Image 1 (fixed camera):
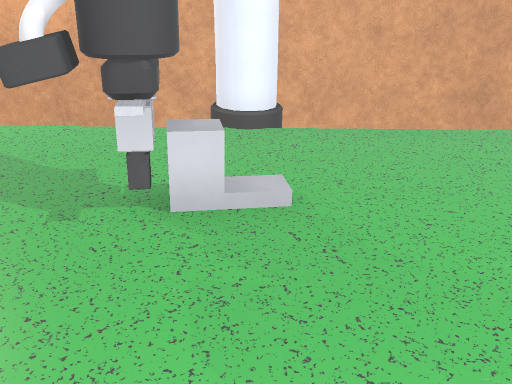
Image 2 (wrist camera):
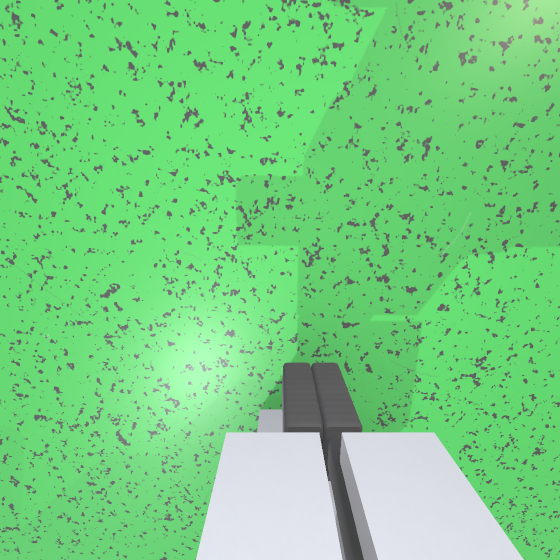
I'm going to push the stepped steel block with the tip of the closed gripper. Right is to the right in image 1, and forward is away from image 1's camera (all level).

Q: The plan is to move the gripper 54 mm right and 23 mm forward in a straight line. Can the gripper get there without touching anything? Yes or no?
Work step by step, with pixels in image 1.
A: Path of the gripper's tip: (140, 185) to (217, 176)
Height above the table: 15 mm to 15 mm
After 10 mm, a finger hits the stepped steel block at (168, 135).
Answer: No
